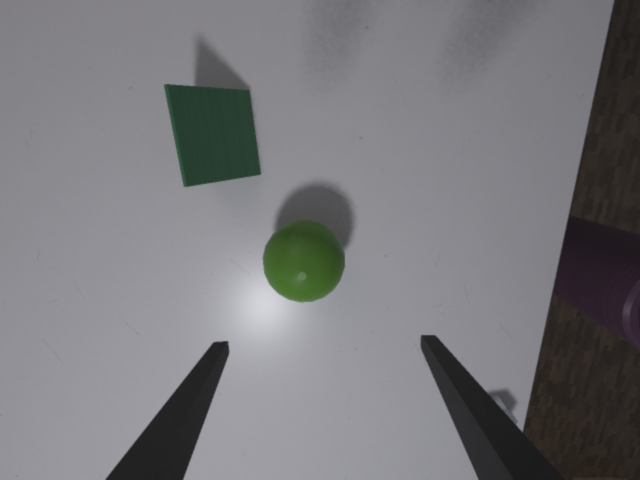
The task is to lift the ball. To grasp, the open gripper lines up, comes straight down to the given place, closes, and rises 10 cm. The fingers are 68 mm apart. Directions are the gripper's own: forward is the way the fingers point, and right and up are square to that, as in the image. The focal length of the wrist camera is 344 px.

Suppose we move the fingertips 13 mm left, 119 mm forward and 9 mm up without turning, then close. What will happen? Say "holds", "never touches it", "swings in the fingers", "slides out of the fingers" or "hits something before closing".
slides out of the fingers

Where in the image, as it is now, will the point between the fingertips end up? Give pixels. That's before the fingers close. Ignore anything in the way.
[301, 234]

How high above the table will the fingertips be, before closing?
38 mm

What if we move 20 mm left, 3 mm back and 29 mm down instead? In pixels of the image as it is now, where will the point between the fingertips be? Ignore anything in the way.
[272, 419]

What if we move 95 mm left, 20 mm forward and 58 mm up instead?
[59, 182]

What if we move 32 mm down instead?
[326, 417]

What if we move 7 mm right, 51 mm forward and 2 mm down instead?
[337, 288]
